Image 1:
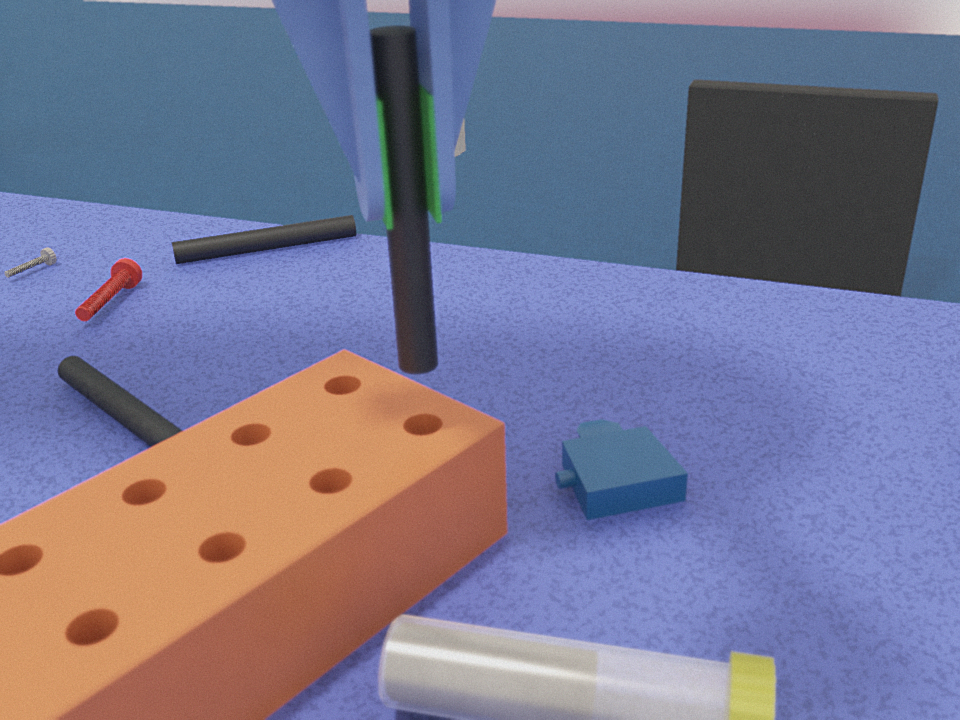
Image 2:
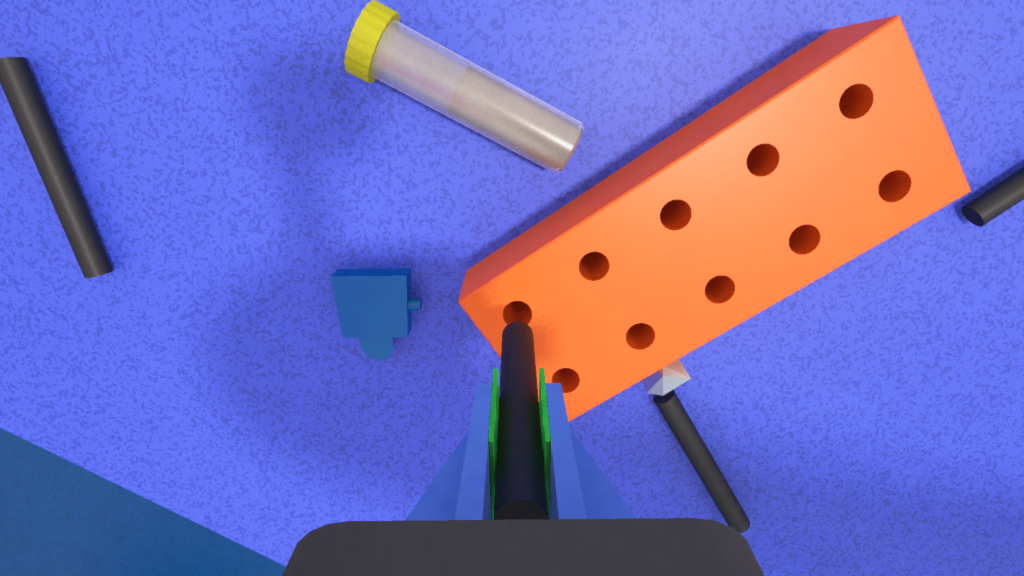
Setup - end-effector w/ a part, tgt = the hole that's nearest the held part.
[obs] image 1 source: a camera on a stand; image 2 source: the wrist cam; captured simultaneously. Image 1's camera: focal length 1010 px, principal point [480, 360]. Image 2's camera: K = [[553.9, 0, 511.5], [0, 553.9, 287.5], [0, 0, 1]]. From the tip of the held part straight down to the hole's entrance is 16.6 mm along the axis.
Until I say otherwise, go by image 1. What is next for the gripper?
It's lined up and straight, so slide it straight in.
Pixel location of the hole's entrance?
[422, 424]
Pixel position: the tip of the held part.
[418, 364]
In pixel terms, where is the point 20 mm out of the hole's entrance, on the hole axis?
[417, 351]
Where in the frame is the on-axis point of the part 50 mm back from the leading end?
[401, 153]
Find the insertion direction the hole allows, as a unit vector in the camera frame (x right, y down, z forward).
[0.03, 0.87, 0.50]
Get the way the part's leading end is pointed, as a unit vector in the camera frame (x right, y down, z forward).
[0.04, 0.87, 0.49]
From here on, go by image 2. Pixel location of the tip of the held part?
[517, 335]
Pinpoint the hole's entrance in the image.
[517, 314]
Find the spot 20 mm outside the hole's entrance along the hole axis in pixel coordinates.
[517, 340]
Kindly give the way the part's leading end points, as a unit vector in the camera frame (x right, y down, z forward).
[0.00, -0.33, 0.94]
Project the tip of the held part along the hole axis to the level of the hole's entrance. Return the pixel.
[517, 314]
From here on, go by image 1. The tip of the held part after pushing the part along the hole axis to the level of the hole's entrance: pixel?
[422, 424]
